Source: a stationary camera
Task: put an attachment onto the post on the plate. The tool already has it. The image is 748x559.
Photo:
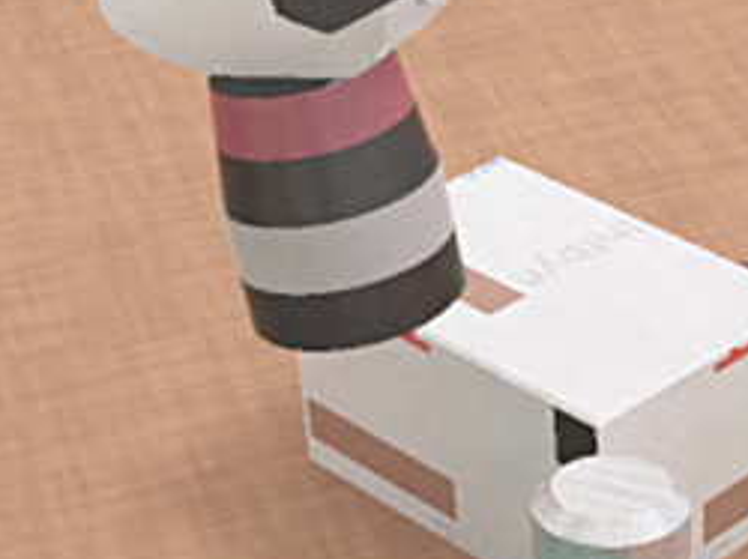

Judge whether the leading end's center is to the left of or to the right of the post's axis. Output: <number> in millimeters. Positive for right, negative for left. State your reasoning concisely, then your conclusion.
Leading end at (360, 301), post at (611, 485)
Gap along the axis ≈ 12.1 mm
Pushed straight on, it lands at (365, 405)
Its miss has a component of 242.6 px left
Scale that way ≈ 9.98 px/mm
Offset = 242.6 / 9.98 = 24.3 mm
=> -24.3

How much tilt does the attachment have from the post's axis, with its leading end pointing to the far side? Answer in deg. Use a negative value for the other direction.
-2

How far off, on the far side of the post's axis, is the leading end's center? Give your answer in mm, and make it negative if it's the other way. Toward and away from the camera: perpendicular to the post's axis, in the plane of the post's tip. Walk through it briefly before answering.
Leading end at (360, 301), post at (611, 485)
Gap along the axis ≈ 12.1 mm
Pushed straight on, it lands at (365, 405)
Its miss has a component of 88.0 px to the far side
Scale that way ≈ 5.02 px/mm
Offset = 88.0 / 5.02 = 17.5 mm
=> +17.5

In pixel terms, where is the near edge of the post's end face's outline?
(614, 517)

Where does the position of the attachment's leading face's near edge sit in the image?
(356, 350)

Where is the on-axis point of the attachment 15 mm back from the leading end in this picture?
(326, 166)

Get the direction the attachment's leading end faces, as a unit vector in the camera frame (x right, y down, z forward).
[0.17, 0.88, 0.45]

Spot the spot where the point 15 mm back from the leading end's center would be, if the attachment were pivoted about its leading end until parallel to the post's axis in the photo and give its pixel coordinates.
(352, 165)
